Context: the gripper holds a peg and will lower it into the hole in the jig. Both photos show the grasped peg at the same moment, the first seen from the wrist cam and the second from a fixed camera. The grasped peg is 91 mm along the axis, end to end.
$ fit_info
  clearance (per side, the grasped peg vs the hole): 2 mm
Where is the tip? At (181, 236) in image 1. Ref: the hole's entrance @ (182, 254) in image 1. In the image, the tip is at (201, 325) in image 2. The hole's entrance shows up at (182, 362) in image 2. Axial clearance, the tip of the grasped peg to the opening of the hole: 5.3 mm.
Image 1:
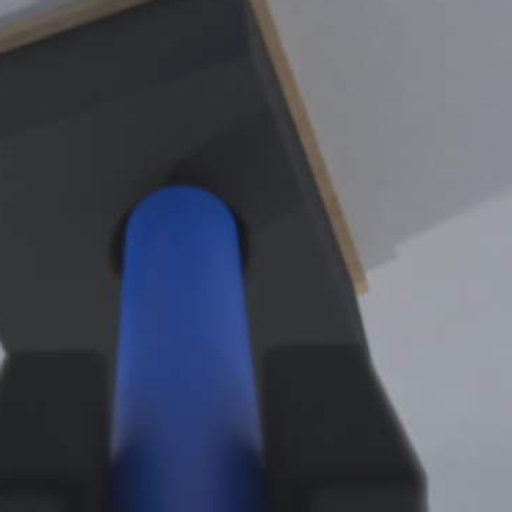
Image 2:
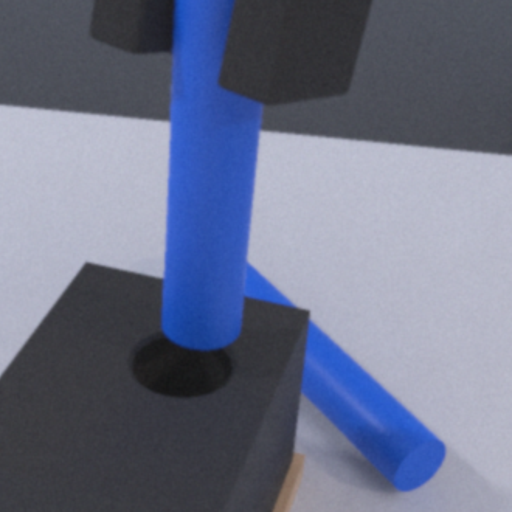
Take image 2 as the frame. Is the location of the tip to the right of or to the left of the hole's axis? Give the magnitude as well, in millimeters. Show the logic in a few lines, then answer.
Tip at (201, 325), hole at (182, 362)
Gap along the axis ≈ 5.3 mm
Pushed straight in, it lands at (200, 348)
Its miss has a component of 17.5 px right
Scale that way ≈ 5.41 px/mm
Offset = 17.5 / 5.41 = 3.2 mm
Answer: right, 3.2 mm
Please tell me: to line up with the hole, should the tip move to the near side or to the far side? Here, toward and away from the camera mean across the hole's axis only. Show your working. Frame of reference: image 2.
Image 2: tip at (201, 325), hole at (182, 362)
Image 1: tip at (181, 236), hole at (182, 254)
Let g be the gap along the axis, d the offset away from image 2's camera, and s the offset to the right in image 2
s ≈ 3.2 mm
In image 2 it looks 6.8 mm out along the axis: 0.78 g + 0.63 d - 0.01 s = 6.8
In image 1 it looks -2.3 mm out along the axis: 0.48 g - 0.69 d - 0.54 s = -2.3
Solving: g = 5.2 mm, d = 4.4 mm
Answer: near side
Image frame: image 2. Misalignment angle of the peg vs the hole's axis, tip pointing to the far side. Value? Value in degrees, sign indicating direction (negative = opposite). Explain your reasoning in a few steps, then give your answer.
Tip at (201, 325)
50 mm back along its center line: (219, 63)
If it were straight, that would be at (211, 64)
The difference has a component of 1.3 px to the far side
At about 2.73 px/mm, that's 1.3 / 2.73 = 0.5 mm
Its back end leans asin(0.5 / 50) = 1° that way, so its tip points to the near side
Answer: -1
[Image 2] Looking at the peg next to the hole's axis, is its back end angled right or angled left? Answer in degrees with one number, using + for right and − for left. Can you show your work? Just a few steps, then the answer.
Tip at (201, 325)
50 mm back along its center line: (219, 63)
If it were straight, that would be at (211, 64)
The difference has a component of 8.9 px right
At about 6.51 px/mm, that's 8.9 / 6.51 = 1.4 mm
Its back end leans asin(1.4 / 50) = 2° that way, so its tip points left
Answer: +2
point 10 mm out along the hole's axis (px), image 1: (182, 291)
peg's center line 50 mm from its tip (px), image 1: (187, 474)
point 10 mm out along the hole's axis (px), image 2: (183, 318)
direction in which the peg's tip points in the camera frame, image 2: [-0.08, 0.76, 0.65]
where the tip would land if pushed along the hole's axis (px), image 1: (181, 218)
